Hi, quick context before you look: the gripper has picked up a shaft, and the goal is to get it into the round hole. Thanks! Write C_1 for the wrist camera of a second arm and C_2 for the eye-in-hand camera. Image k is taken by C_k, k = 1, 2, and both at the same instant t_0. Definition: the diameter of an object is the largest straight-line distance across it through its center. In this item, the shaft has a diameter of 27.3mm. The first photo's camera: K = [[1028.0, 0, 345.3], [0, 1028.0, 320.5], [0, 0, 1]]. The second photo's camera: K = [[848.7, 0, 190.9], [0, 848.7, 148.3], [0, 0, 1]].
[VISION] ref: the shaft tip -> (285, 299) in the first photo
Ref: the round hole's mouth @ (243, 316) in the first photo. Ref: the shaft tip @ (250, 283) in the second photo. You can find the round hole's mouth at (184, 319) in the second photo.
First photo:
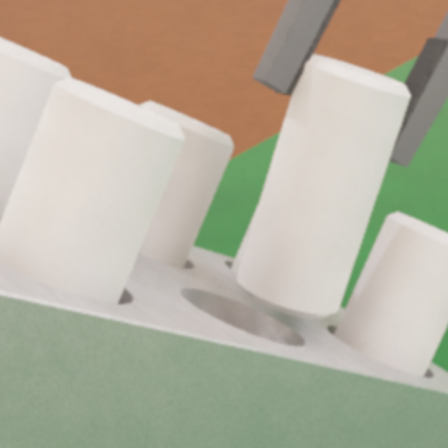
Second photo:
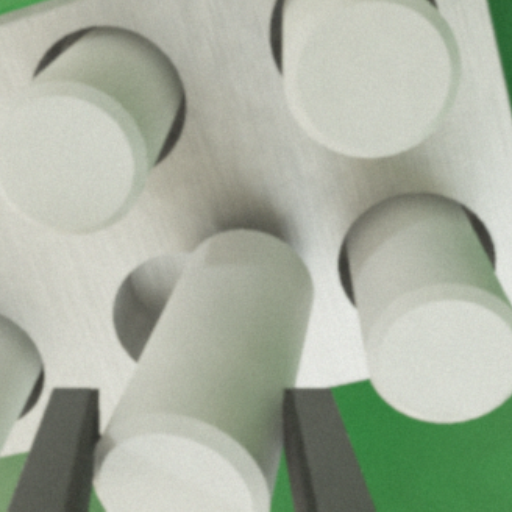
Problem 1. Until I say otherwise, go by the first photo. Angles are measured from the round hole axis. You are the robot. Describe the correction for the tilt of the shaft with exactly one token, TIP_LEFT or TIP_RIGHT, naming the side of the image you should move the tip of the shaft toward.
TIP_LEFT
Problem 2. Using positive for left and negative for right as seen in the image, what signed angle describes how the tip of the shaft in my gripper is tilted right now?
-6°
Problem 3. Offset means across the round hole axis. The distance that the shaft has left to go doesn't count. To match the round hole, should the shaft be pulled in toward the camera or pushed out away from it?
Pulled in
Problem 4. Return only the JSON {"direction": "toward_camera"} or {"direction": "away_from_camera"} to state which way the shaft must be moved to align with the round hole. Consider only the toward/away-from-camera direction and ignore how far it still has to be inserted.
{"direction": "toward_camera"}
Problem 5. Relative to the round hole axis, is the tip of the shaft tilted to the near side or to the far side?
far side
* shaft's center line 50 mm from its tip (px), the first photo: (346, 111)
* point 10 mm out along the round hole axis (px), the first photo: (259, 279)
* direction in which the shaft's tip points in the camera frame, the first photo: [-0.31, 0.91, 0.28]
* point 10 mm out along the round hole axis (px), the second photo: (179, 343)
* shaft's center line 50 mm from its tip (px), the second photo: (192, 449)
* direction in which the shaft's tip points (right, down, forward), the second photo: [0.25, -0.38, 0.89]
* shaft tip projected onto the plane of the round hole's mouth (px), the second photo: (251, 271)
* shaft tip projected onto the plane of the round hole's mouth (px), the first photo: (277, 318)
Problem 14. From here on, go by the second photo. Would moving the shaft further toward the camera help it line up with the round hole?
No
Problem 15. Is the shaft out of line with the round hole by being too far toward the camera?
Yes
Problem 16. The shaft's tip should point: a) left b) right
a
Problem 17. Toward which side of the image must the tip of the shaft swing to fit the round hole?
Left
